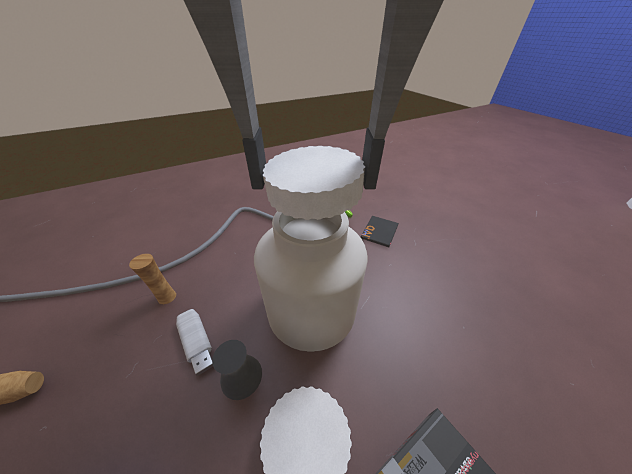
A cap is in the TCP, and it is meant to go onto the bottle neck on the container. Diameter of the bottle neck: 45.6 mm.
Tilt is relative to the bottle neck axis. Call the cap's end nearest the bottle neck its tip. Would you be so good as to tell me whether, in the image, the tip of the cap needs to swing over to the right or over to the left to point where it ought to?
It needs to swing 3° over to the left.

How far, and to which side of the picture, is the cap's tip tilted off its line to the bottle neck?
3° to the right

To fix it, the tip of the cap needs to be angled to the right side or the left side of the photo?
It needs to be angled to the left side.

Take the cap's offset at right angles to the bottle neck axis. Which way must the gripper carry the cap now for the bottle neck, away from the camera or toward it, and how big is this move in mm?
Away from the camera, 1.9 mm.

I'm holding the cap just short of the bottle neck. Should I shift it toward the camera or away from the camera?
I should shift it away from the camera.

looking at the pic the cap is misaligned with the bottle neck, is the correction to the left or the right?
to the left

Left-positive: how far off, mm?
-2.6 mm

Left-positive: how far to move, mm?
2.6 mm
